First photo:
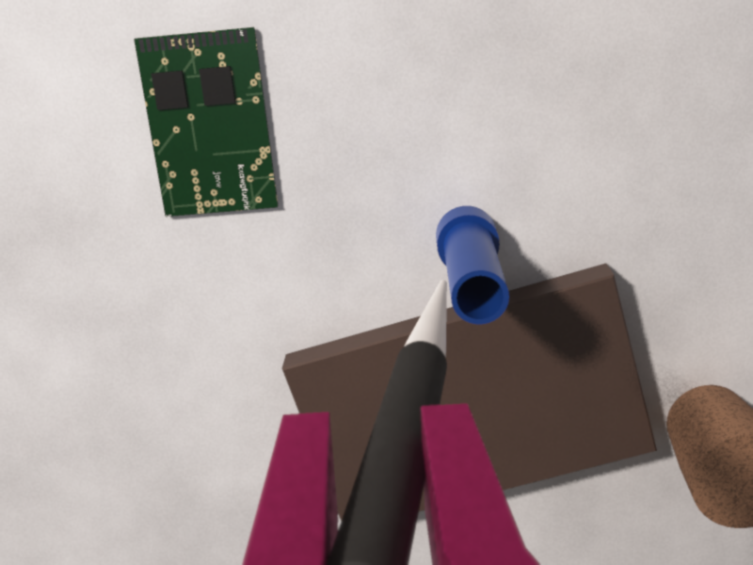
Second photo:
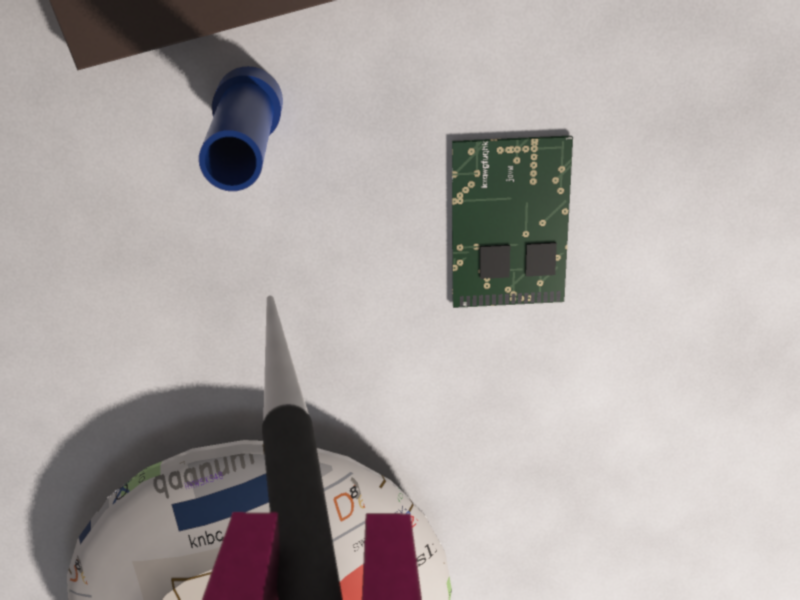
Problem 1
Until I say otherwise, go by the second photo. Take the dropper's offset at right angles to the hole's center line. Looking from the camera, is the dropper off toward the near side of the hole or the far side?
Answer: Far side

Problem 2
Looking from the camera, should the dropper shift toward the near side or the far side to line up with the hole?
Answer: Near side

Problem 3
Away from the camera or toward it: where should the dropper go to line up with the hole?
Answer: Toward it

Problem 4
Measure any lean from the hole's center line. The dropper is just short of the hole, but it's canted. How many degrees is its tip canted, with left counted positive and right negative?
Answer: +7°

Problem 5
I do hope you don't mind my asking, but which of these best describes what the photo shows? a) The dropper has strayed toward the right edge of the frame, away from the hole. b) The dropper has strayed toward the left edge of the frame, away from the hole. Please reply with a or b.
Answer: a
